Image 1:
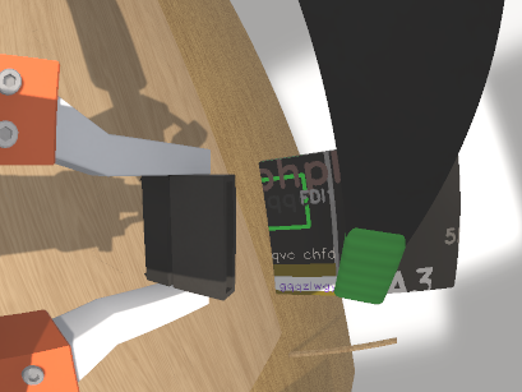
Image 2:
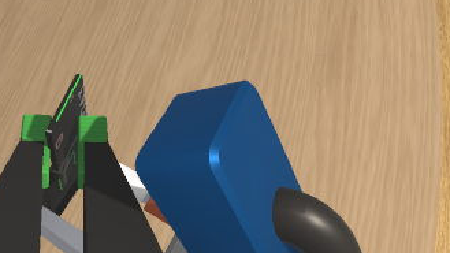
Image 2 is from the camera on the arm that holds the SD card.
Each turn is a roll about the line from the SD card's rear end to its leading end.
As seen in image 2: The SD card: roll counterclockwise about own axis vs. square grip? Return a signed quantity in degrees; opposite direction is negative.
-22
